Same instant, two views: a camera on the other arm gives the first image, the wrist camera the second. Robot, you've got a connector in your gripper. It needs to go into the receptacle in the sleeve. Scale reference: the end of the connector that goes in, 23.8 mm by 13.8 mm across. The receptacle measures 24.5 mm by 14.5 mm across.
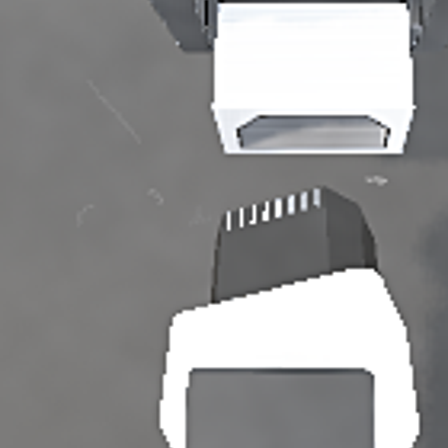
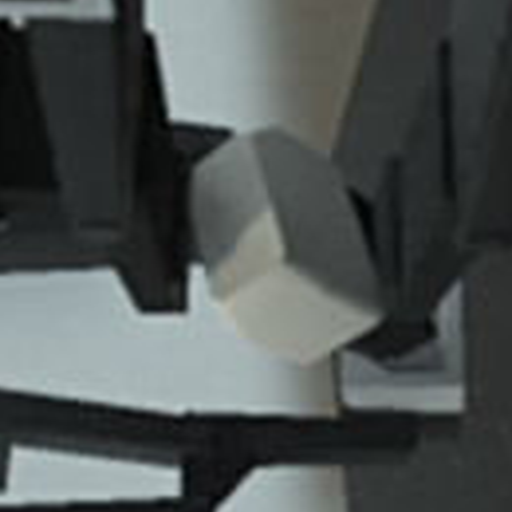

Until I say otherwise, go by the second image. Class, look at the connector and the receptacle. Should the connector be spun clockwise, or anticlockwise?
clockwise
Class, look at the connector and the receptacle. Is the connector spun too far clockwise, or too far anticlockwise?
anticlockwise
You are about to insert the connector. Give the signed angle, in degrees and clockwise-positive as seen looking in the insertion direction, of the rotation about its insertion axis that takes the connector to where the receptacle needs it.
+19°
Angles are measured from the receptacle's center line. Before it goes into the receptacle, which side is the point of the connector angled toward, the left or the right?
It's angled toward the right.
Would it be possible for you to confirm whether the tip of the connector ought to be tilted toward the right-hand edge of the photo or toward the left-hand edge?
It ought to be tilted toward the left-hand edge.
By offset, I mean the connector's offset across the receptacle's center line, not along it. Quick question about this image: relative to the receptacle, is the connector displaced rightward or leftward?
It's displaced leftward.
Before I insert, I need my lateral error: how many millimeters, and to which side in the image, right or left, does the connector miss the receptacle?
3 mm, left
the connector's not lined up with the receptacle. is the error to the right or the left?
to the left
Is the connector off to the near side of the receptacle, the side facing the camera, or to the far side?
near
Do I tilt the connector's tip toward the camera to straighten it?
No.
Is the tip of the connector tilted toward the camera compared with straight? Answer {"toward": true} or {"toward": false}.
{"toward": true}
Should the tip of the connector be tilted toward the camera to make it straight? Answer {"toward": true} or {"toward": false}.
{"toward": false}
